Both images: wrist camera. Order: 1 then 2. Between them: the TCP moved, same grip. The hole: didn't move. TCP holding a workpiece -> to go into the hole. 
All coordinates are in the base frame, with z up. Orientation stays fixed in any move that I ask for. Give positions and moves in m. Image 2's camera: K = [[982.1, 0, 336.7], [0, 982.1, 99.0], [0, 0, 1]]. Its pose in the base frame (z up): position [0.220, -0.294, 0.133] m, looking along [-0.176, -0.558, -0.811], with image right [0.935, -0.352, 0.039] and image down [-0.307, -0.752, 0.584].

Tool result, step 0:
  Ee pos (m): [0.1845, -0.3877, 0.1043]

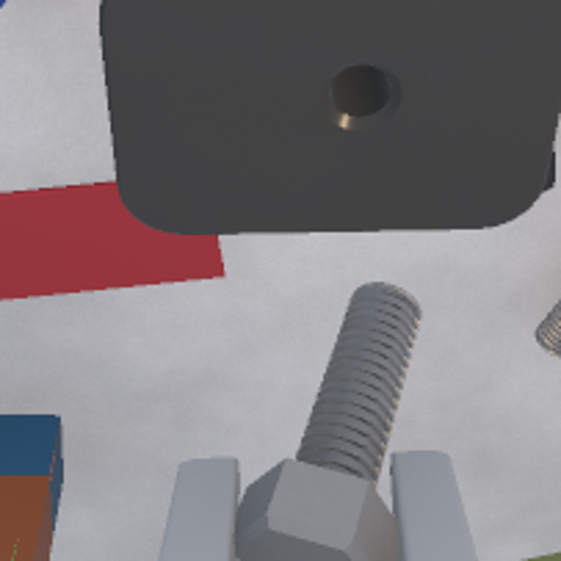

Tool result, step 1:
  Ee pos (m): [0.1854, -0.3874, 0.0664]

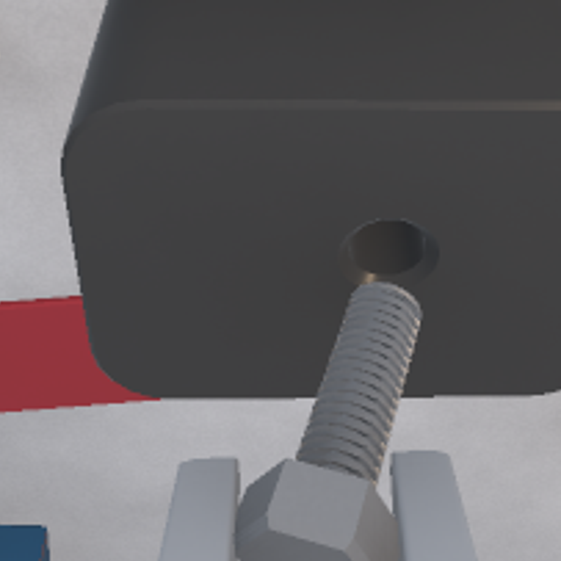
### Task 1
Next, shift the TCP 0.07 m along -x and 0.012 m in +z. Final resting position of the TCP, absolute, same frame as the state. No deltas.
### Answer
[0.1154, -0.3874, 0.0784]

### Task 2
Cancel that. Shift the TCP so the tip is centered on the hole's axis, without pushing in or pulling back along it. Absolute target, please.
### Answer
[0.1876, -0.3827, 0.0664]
